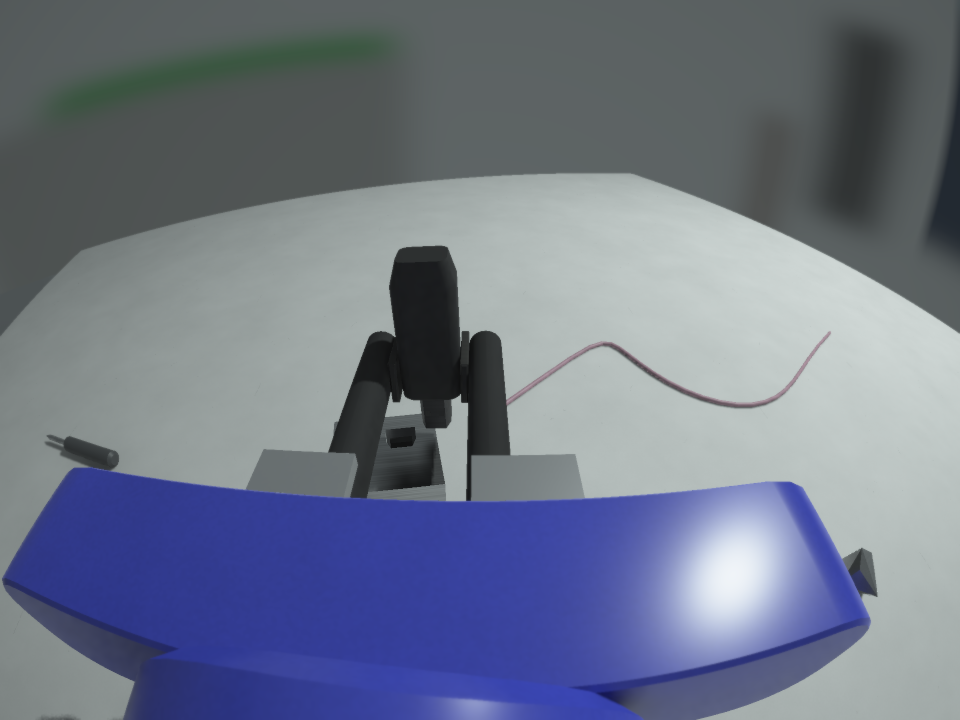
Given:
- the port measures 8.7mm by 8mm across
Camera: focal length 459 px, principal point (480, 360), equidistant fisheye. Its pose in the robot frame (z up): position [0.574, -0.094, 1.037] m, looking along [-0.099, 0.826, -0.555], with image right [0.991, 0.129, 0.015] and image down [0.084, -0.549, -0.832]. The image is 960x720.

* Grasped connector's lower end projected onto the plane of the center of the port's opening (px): (438, 435)
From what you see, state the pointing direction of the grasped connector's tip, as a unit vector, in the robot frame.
[0.04, 0.01, -1.00]
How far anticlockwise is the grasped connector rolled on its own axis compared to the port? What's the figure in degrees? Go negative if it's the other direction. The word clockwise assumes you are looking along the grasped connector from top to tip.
-10.6
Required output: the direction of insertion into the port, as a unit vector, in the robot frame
[0.00, 0.00, -1.00]
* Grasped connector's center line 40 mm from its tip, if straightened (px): (430, 287)
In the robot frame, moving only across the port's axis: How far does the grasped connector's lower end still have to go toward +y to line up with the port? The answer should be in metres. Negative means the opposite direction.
-0.0025
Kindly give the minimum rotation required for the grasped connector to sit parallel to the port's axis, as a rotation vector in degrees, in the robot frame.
[-1, 2, 0]
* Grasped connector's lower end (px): (437, 420)
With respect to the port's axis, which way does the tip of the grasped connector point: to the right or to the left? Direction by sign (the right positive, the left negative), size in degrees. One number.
2.1
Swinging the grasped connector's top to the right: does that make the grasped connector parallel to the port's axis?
Yes
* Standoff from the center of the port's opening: 0.0059 m
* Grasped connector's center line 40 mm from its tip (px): (424, 288)
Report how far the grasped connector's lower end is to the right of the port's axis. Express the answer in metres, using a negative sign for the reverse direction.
0.0107
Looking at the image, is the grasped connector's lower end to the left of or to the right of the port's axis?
Right
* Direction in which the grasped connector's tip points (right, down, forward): [0.02, 0.83, 0.56]
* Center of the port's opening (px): (400, 437)
